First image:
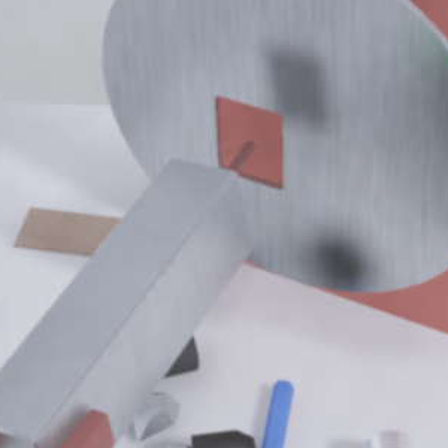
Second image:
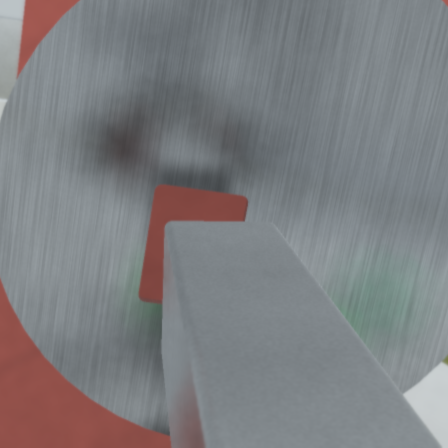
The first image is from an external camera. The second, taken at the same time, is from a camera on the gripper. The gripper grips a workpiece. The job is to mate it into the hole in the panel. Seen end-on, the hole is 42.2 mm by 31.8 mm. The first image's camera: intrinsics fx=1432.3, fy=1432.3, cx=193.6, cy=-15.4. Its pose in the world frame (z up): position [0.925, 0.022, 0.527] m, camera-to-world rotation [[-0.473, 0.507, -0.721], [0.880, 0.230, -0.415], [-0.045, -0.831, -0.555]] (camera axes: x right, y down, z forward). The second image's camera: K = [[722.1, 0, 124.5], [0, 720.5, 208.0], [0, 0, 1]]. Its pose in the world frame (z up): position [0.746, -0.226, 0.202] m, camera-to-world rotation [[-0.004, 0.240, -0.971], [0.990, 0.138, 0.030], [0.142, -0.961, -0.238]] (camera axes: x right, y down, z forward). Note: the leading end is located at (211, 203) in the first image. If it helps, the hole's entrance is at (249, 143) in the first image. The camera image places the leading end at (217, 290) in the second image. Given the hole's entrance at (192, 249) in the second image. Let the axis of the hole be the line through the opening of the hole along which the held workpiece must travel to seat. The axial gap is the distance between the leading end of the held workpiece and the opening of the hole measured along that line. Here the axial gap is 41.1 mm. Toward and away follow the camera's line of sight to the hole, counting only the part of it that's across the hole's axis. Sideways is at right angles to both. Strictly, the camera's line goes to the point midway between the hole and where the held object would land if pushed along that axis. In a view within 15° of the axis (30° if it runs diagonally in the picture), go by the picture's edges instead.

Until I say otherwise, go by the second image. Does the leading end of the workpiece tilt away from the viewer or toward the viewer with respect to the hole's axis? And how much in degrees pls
0°
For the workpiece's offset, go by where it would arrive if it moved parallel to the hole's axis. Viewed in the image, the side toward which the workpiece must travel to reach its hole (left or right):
Left
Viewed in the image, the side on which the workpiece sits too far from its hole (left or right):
Right
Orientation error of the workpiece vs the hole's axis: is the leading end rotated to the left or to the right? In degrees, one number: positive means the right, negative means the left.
0
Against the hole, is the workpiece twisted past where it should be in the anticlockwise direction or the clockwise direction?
anticlockwise
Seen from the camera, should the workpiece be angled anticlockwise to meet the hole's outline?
No
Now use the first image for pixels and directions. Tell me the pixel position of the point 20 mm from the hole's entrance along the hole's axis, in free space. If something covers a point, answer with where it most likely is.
(228, 171)
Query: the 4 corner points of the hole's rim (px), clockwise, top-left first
(214, 94), (283, 114), (284, 191), (218, 170)
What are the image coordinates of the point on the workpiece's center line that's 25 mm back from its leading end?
(182, 243)
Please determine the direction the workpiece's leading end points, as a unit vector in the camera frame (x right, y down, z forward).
[0.47, -0.51, 0.72]
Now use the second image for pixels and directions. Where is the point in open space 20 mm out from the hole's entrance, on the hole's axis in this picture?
(197, 268)
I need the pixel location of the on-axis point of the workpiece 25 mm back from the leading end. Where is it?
(229, 325)
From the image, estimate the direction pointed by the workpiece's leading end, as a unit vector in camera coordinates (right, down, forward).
[0.00, -0.24, 0.97]
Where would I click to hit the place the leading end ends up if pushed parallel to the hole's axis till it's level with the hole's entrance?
(202, 248)
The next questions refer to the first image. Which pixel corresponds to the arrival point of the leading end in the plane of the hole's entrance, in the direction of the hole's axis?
(256, 143)
